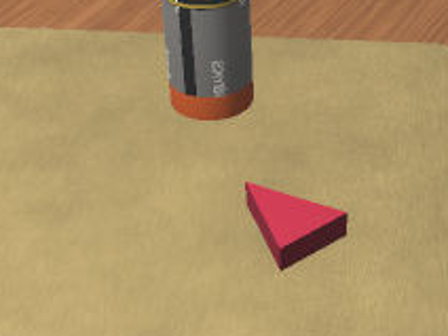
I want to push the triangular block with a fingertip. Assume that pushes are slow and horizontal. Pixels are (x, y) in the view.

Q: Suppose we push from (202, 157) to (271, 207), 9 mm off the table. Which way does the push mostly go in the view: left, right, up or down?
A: right

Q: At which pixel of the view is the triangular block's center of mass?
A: (290, 224)

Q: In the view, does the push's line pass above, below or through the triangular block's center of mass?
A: Through it

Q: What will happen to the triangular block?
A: It slides along with almost no turn.
